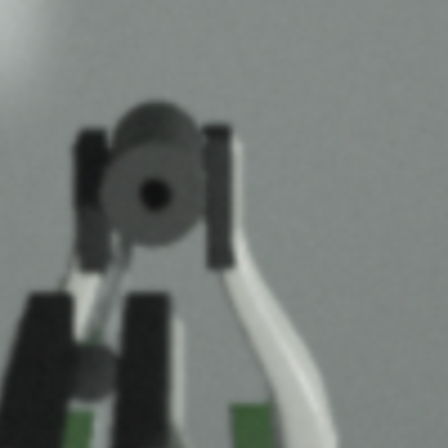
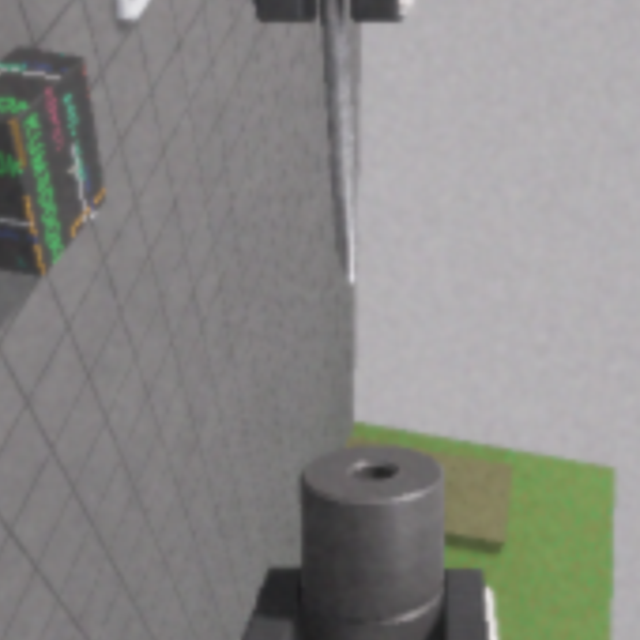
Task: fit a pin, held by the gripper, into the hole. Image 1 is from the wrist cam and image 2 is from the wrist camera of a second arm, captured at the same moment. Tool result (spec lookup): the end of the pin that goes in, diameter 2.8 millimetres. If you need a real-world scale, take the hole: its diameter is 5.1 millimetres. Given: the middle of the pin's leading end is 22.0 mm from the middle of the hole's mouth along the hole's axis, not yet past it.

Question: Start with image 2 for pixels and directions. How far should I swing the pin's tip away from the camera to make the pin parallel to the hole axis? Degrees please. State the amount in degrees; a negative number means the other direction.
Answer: 1
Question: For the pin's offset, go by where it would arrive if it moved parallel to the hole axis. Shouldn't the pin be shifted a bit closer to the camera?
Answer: Yes
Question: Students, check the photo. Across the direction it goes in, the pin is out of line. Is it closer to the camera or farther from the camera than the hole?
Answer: Farther
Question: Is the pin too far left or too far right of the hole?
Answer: left
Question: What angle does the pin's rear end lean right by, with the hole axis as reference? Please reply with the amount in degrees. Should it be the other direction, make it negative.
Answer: -3
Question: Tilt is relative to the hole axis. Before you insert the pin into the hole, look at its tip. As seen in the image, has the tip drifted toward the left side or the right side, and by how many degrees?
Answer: The right side, 3 degrees
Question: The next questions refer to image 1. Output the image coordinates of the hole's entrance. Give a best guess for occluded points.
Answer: [152, 195]
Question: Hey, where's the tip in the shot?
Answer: [128, 238]
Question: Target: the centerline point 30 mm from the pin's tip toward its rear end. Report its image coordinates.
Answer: [99, 337]
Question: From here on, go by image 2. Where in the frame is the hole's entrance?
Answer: [372, 470]
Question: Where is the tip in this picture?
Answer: [350, 284]
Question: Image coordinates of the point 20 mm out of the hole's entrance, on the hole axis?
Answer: [372, 304]
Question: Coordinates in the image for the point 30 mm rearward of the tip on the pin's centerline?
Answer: [332, 14]
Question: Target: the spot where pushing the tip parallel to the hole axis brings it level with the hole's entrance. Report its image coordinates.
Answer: [351, 464]
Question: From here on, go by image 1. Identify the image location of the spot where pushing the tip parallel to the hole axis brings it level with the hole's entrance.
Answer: [135, 186]
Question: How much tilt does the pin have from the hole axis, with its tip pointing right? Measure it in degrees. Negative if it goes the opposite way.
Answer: 3
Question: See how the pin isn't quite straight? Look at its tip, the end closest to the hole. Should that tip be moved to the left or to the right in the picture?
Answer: Left
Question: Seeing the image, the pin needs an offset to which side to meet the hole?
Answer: The right
